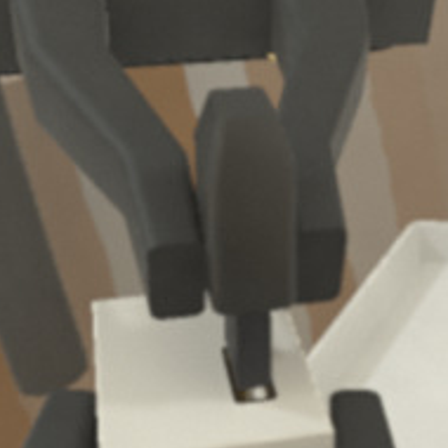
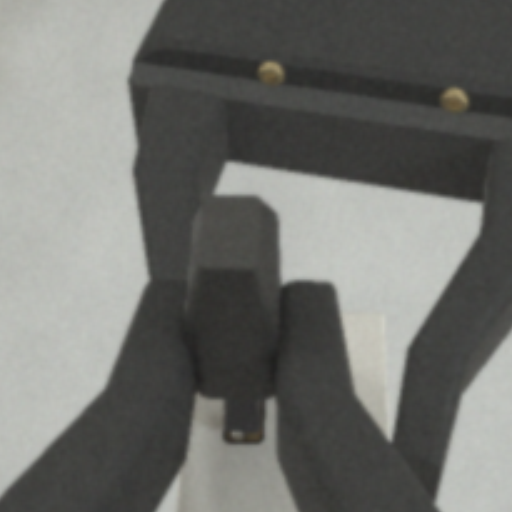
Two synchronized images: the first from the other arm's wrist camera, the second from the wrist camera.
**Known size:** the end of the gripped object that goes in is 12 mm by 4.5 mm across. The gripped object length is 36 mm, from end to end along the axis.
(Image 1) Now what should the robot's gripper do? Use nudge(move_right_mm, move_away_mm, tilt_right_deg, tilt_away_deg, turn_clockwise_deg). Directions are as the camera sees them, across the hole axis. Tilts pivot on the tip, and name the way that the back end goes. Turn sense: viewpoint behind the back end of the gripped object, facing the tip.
nudge(0.0, 0.1, 0, 0, 0)

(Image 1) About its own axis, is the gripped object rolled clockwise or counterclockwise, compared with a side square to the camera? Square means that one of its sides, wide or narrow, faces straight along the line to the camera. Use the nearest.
counterclockwise
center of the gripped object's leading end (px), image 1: (247, 362)
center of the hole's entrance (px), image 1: (248, 372)
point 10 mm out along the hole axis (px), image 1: (246, 306)
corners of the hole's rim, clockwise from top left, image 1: (223, 348), (258, 344), (275, 397), (237, 402)
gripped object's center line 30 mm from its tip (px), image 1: (242, 152)
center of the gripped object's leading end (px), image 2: (245, 391)
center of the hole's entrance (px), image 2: (245, 398)
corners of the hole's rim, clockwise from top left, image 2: (231, 357), (265, 357), (261, 441), (225, 440)
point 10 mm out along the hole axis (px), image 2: (242, 359)
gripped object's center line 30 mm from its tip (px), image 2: (233, 263)
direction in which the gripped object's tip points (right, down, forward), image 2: [0.02, 0.75, 0.66]
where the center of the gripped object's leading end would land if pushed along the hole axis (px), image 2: (246, 397)
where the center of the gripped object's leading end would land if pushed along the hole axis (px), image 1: (248, 372)

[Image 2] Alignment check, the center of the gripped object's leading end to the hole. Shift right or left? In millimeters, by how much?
left, 0.1 mm

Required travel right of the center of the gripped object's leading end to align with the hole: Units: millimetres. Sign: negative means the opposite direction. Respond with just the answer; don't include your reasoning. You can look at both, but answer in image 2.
-0.1
